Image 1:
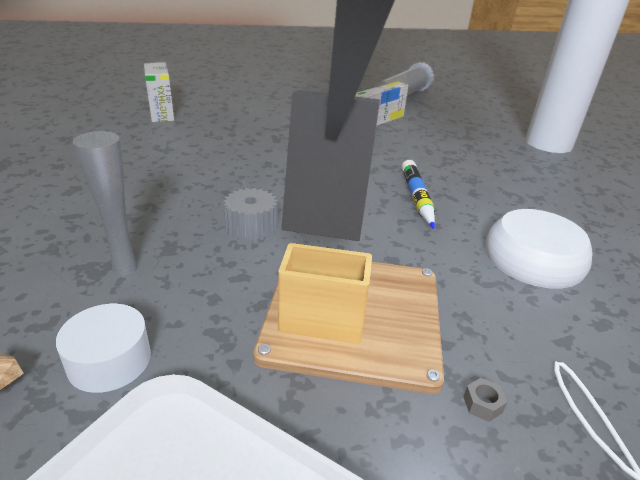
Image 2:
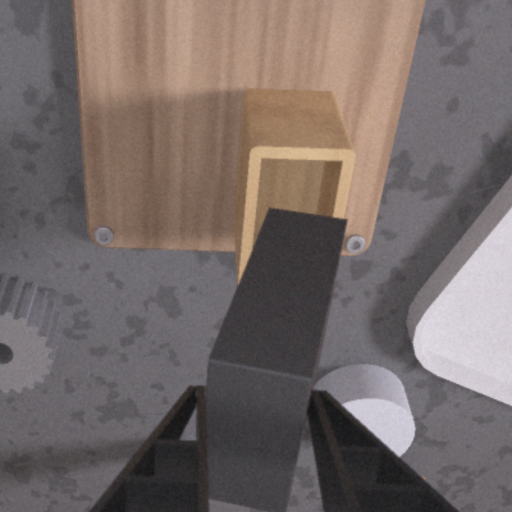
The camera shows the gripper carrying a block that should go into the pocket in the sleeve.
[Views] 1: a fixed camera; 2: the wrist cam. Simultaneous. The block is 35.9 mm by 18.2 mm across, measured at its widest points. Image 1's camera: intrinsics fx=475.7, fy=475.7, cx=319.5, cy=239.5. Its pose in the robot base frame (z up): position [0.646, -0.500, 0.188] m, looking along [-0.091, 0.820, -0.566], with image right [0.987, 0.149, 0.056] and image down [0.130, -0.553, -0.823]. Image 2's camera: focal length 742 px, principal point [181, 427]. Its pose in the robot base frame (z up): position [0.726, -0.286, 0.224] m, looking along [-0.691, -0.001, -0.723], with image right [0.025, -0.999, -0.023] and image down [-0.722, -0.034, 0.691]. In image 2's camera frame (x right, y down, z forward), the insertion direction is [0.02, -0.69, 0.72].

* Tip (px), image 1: [322, 229]
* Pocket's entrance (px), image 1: [326, 263]
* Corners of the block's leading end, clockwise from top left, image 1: [288, 218], [361, 228], [359, 241], [281, 230]
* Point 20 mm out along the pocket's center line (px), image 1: [329, 229]
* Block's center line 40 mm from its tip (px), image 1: [332, 144]
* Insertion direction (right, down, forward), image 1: [-0.06, 0.82, 0.57]
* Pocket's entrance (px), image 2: [292, 229]
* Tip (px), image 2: [297, 280]
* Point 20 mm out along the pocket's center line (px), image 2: [299, 270]
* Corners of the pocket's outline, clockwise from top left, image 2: [261, 158], [343, 160], [319, 291], [247, 289]
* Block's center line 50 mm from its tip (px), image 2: [260, 408]
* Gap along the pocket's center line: 19.4 mm
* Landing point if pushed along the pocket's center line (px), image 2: [291, 240]
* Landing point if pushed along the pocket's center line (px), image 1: [320, 262]
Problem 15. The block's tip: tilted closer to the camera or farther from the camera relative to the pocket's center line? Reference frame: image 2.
Farther
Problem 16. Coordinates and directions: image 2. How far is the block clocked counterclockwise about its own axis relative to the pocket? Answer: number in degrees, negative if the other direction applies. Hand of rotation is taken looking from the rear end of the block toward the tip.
0
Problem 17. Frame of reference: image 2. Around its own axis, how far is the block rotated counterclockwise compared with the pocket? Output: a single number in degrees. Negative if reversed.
0
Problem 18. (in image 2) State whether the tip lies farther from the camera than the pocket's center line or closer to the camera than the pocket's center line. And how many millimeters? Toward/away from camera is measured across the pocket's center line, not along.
Farther, 3.1 mm
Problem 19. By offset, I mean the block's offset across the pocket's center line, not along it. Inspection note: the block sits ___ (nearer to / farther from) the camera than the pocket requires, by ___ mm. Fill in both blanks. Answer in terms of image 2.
Farther from, 3.1 mm
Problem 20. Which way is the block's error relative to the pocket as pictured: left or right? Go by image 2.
Left
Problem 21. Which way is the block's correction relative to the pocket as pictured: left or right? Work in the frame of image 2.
Right
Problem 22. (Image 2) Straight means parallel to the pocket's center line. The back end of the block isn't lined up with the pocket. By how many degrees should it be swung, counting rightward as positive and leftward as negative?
+13°
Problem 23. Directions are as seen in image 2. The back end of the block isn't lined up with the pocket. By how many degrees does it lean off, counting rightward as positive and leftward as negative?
-13°
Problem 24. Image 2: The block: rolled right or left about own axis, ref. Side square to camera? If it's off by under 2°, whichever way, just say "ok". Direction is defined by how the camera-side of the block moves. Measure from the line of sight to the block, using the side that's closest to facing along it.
Left
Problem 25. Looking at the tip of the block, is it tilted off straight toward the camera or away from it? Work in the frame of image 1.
Toward
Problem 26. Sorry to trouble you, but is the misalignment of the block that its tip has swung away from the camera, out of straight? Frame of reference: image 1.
No
